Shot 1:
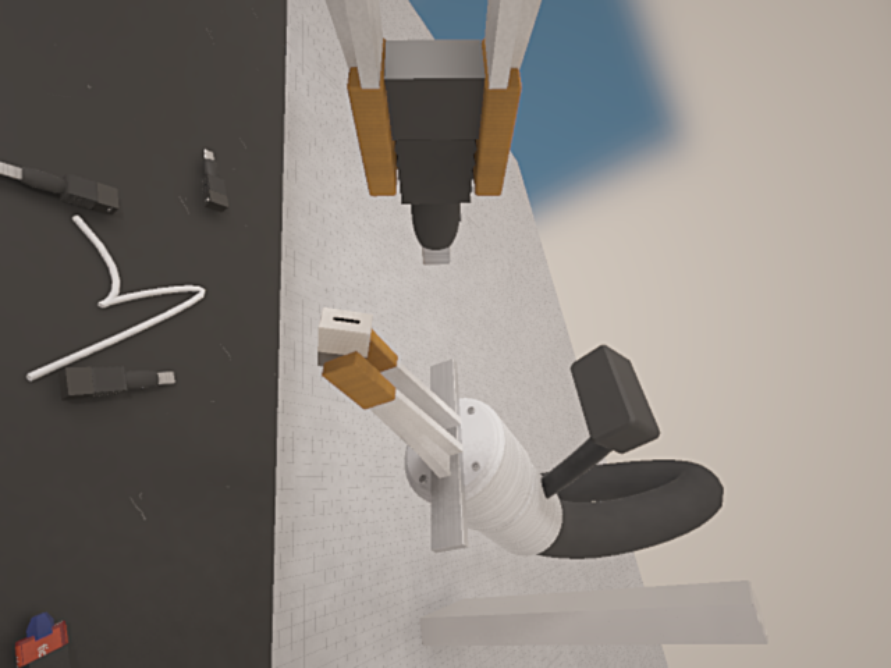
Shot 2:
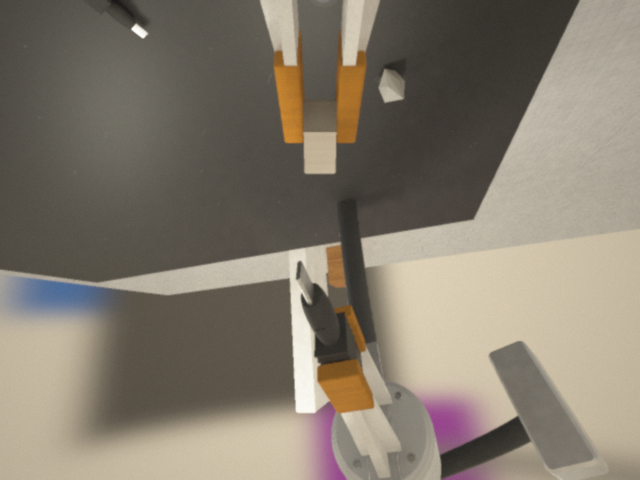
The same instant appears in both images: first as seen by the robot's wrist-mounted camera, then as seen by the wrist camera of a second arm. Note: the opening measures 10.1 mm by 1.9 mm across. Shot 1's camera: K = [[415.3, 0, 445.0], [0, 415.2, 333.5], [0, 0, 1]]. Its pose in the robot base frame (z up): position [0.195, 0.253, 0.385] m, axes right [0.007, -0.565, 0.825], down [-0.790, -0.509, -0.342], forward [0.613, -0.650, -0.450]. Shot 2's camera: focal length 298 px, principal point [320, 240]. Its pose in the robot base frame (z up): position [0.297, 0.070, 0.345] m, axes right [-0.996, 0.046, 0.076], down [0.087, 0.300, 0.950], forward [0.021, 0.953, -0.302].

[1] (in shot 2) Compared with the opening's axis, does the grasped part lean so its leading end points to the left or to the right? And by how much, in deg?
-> Left, 18°

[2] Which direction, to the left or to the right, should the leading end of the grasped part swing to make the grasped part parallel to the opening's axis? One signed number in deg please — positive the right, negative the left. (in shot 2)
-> 18

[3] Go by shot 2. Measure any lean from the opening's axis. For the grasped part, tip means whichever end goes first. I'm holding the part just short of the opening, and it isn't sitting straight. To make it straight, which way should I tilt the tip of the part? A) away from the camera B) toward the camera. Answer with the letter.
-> A

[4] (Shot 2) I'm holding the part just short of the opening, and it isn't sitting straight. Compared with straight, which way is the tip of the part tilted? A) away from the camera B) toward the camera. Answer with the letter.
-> B

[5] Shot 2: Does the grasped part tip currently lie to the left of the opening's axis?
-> Yes

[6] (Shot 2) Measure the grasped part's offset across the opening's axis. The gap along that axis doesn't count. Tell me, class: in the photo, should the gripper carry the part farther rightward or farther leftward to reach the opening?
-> It should carry it farther rightward.

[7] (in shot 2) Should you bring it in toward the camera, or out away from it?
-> Out away from it

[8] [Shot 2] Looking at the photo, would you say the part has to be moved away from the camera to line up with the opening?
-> Yes

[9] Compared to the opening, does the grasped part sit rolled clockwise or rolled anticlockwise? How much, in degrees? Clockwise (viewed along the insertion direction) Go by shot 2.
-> Anticlockwise, 3°

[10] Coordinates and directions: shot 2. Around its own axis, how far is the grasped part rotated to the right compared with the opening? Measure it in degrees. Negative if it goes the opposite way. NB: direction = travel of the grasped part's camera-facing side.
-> -3
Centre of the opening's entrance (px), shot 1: [346, 320]
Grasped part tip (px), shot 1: [436, 262]
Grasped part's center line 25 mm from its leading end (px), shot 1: [435, 216]
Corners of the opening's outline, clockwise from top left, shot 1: [333, 316], [359, 320], [359, 323], [332, 320]
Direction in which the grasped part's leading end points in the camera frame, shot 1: [-0.01, 0.42, 0.91]
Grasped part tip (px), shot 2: [298, 269]
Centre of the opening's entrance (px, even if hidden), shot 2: [320, 168]
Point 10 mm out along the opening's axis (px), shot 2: [320, 193]
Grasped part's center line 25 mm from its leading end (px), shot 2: [320, 314]
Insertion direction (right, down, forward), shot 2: [0.00, -0.91, -0.42]
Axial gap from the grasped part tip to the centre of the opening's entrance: 29 mm
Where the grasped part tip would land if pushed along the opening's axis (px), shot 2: [295, 187]
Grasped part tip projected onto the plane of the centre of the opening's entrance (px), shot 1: [421, 317]

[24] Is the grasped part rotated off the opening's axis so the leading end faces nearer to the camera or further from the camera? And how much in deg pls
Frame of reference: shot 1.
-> Further, 19°

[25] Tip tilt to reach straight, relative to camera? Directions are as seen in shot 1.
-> 19° toward the camera.
